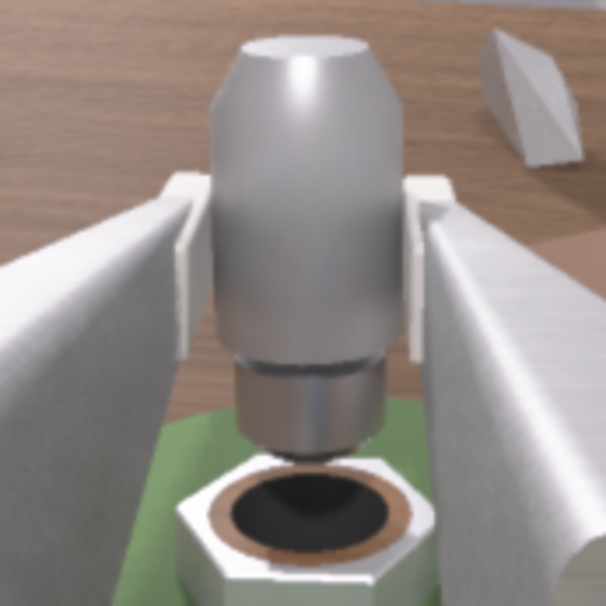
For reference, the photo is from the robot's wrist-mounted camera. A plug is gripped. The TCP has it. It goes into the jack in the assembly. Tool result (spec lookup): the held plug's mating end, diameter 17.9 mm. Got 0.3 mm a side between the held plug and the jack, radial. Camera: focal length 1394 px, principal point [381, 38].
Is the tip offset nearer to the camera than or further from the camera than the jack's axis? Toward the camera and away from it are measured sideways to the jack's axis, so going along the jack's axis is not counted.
further

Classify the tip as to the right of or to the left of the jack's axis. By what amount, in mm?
0 mm

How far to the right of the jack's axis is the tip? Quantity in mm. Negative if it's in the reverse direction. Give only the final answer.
0

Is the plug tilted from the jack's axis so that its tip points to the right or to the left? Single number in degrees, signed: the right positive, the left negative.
1.5

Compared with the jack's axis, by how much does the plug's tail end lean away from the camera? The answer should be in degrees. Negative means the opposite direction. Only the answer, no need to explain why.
0.2
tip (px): [311, 439]
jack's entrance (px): [310, 511]
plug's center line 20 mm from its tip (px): [309, 278]
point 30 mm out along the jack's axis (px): [312, 264]
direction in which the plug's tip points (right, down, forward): [0.01, 0.99, 0.17]

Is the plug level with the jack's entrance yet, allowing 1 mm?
no
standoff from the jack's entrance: 7 mm
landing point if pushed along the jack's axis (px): [311, 491]
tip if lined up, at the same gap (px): [310, 457]
